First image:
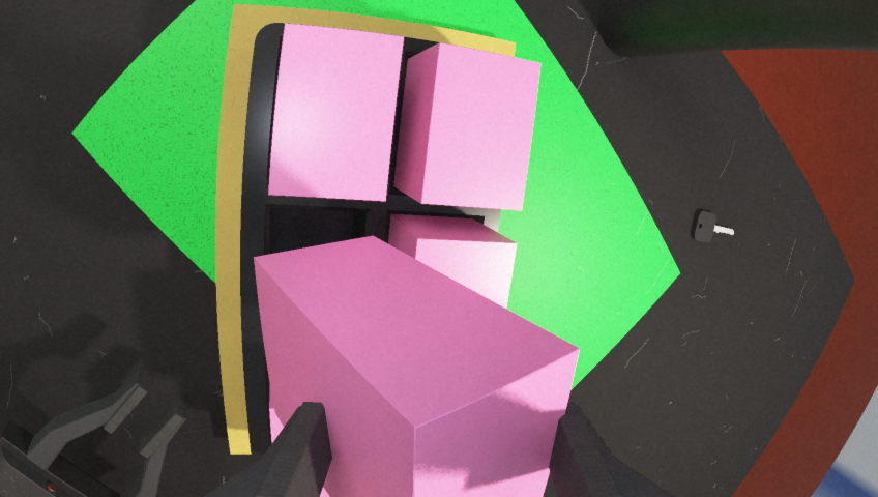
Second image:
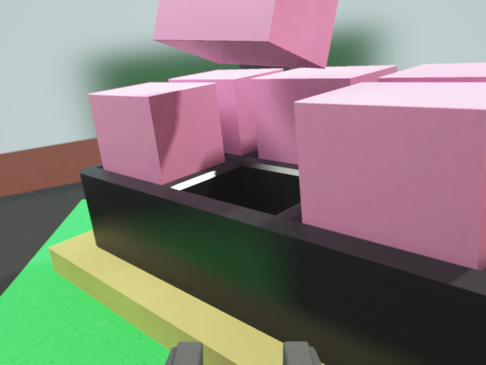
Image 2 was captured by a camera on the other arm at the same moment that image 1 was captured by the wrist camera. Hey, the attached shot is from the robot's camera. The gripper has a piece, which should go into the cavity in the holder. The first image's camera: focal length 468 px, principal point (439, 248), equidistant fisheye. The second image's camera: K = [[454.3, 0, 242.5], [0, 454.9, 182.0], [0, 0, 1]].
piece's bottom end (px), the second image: (238, 54)
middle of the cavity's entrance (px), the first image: (315, 277)
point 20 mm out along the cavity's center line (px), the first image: (318, 293)
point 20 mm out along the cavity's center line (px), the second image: (250, 137)

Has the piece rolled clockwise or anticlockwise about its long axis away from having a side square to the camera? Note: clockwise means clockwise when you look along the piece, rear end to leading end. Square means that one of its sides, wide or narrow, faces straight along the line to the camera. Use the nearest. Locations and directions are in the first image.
clockwise

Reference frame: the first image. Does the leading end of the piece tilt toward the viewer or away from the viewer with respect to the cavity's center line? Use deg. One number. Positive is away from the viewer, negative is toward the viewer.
-6

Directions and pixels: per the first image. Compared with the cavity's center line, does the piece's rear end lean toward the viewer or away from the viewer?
away

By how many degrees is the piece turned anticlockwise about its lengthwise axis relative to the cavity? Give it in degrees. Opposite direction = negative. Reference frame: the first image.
+6
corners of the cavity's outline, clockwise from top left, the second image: (176, 186), (241, 162), (339, 178), (274, 212)
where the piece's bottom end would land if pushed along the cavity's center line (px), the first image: (312, 275)
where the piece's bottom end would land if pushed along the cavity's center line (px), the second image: (252, 183)
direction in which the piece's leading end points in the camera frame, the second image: [-0.17, 0.98, 0.10]

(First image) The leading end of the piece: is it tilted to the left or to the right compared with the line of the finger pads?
left
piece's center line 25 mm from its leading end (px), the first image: (357, 365)
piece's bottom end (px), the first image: (320, 327)
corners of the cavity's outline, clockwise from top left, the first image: (269, 208), (367, 213), (358, 338), (268, 337)
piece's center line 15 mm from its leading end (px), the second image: (245, 15)
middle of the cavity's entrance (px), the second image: (255, 182)
